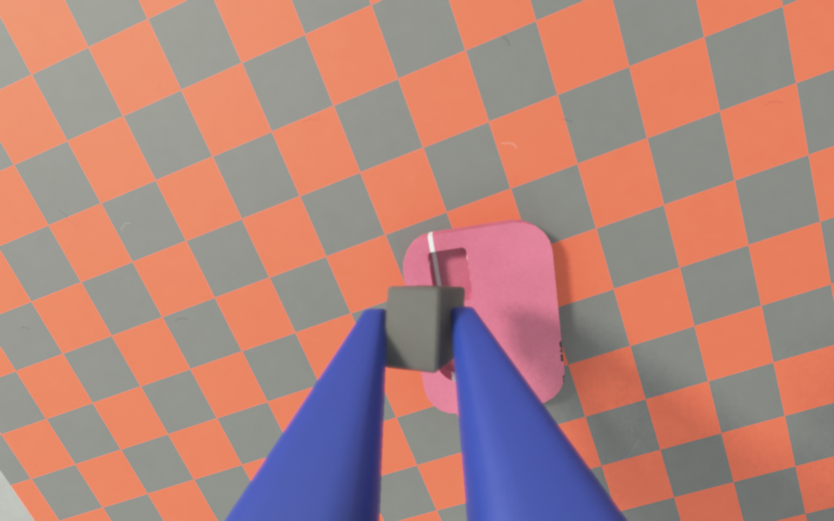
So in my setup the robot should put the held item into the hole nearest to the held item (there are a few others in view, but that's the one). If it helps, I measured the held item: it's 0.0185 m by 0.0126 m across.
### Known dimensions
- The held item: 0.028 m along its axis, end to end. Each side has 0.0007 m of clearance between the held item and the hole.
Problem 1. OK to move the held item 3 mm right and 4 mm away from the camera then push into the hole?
No. That move goes the wrong way. Swing the held item's tail end 14° right and 17° away from the camera, pivoting on its leading end. Twist it 9° counterclockwise, as seen from its tail end. Move the held item 3 mm right and 4 mm towards the camera. Then slide it straight in.
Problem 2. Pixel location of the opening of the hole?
(450,276)
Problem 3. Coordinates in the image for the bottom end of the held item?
(442,318)
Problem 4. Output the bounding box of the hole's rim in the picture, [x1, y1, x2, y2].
[426, 246, 473, 304]
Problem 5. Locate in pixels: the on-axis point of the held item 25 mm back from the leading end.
(414,327)
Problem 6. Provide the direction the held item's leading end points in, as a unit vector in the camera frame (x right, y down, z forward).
[0.30, 0.06, 0.95]
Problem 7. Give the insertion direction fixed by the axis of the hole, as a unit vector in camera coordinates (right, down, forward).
[0.05, -0.22, 0.97]
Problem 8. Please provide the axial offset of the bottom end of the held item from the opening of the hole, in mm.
32 mm
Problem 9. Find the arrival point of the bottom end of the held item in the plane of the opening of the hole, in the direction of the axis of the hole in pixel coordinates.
(442,286)
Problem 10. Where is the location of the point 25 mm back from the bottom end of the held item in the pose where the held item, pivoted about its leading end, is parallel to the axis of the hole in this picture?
(442,359)
